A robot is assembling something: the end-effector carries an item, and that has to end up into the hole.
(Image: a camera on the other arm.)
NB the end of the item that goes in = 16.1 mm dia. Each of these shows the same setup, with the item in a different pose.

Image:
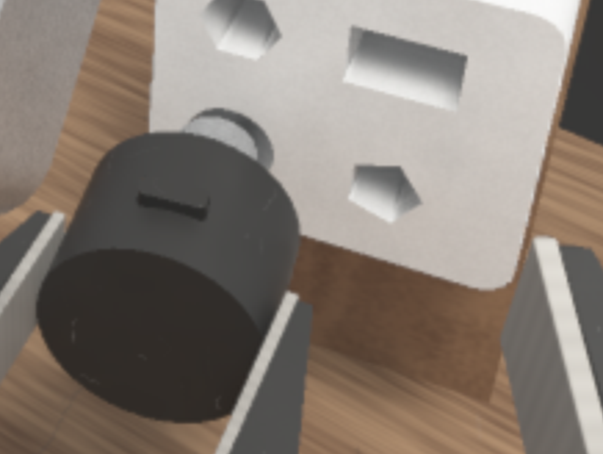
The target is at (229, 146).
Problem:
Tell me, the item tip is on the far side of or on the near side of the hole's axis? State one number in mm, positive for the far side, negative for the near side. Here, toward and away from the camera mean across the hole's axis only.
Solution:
-5.1
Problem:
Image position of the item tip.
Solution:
(217, 148)
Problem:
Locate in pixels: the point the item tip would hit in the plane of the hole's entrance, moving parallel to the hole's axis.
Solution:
(229, 124)

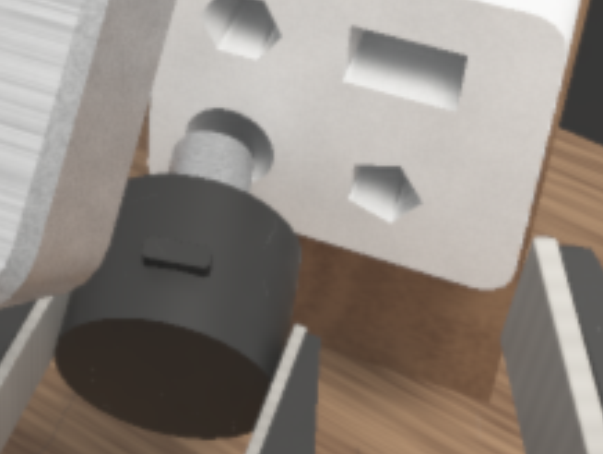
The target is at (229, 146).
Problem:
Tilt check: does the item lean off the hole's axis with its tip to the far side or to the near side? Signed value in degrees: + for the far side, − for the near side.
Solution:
-9
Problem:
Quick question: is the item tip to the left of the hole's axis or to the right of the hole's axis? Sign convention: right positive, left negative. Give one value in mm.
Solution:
-1.7
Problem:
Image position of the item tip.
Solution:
(214, 156)
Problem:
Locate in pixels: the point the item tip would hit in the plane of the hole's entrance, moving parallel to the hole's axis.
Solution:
(220, 143)

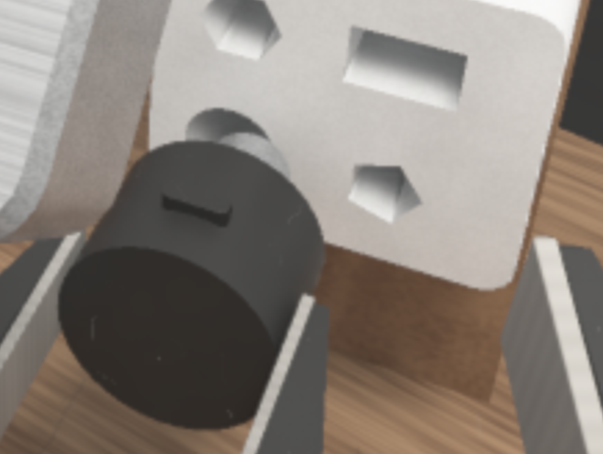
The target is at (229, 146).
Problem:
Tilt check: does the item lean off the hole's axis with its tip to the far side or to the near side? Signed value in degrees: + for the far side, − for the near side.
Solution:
2
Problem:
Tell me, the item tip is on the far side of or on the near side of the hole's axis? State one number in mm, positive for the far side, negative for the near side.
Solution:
-1.9
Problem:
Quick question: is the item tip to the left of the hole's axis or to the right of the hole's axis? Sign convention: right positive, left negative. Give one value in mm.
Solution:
5.5
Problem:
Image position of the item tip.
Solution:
(251, 165)
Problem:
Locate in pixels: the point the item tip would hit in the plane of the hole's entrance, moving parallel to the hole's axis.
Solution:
(257, 152)

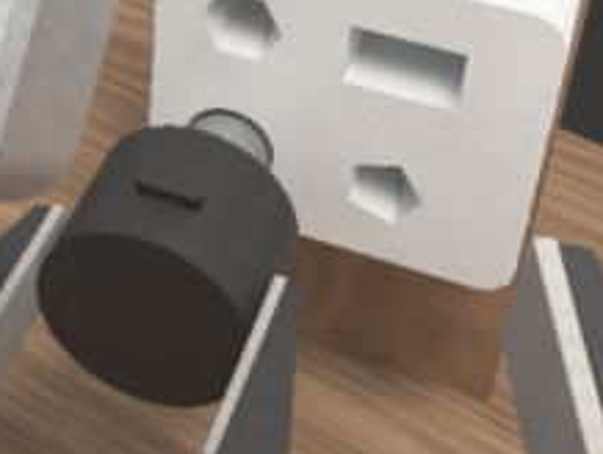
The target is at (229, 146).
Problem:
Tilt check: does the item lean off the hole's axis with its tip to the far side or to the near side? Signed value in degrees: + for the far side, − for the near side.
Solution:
0
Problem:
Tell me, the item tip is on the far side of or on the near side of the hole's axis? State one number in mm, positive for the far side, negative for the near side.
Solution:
0.0
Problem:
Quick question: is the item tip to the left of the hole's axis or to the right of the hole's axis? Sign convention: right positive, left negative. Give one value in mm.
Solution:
0.0
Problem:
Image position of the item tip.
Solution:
(228, 146)
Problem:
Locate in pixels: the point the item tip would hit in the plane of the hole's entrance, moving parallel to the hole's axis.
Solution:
(229, 146)

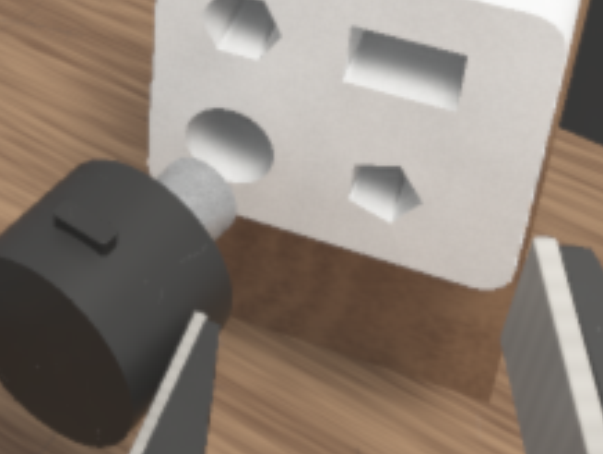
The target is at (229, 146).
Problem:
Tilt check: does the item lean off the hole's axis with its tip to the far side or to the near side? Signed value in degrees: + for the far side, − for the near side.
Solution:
-7
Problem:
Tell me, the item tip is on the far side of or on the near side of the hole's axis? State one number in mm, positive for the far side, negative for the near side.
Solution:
3.3
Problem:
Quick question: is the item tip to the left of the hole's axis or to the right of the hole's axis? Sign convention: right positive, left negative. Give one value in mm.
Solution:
-0.5
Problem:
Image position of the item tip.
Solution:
(203, 191)
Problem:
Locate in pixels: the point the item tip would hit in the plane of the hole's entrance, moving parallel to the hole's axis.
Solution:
(221, 155)

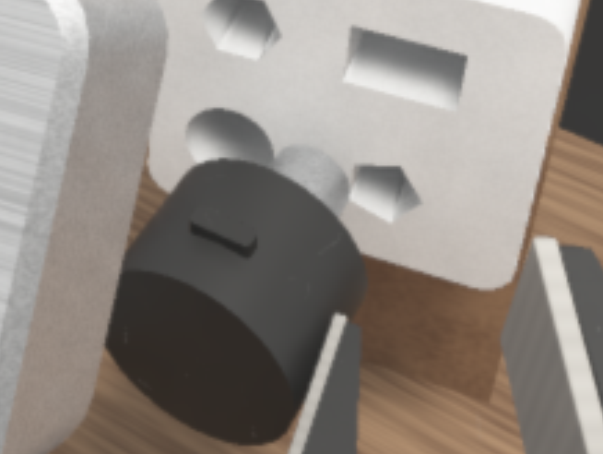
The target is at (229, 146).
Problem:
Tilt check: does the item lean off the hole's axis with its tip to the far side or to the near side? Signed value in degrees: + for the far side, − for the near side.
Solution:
-8
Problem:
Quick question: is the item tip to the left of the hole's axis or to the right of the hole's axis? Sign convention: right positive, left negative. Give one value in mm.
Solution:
17.0
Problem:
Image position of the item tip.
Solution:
(313, 176)
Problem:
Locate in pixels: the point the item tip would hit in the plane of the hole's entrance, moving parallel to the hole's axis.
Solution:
(315, 170)

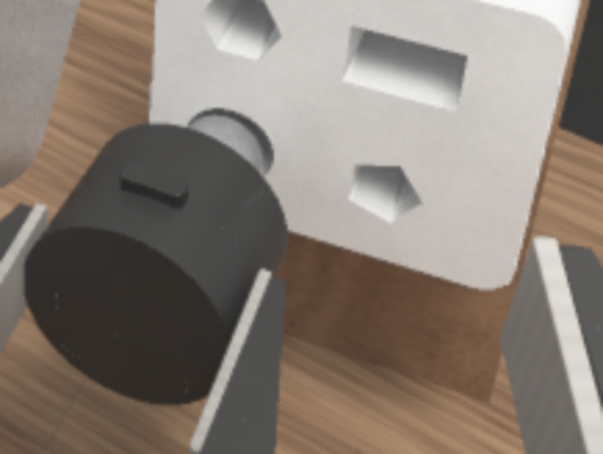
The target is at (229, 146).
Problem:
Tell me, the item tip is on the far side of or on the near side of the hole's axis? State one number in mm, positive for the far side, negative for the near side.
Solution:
0.2
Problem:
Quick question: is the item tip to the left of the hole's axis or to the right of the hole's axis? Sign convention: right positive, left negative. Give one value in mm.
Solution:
-0.5
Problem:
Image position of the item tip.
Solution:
(225, 147)
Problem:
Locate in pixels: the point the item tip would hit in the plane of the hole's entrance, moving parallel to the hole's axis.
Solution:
(226, 145)

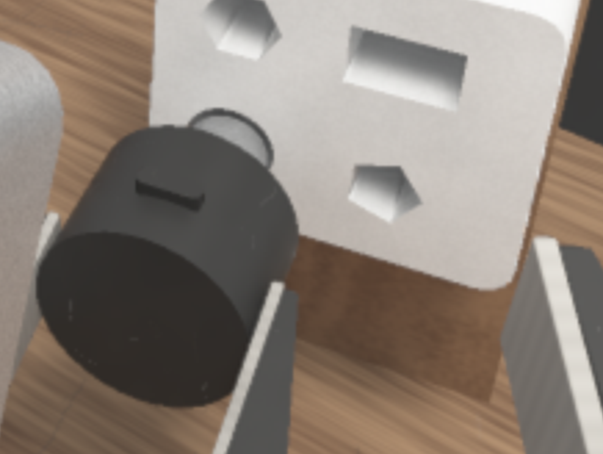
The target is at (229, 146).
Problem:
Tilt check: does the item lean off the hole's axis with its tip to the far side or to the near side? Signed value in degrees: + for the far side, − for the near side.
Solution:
0
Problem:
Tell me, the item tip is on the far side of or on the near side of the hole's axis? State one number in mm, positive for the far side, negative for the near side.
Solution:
-0.1
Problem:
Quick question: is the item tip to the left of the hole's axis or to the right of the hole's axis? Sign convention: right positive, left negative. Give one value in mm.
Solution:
0.1
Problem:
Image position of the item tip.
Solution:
(229, 147)
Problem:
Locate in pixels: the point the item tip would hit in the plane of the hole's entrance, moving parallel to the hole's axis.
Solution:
(229, 146)
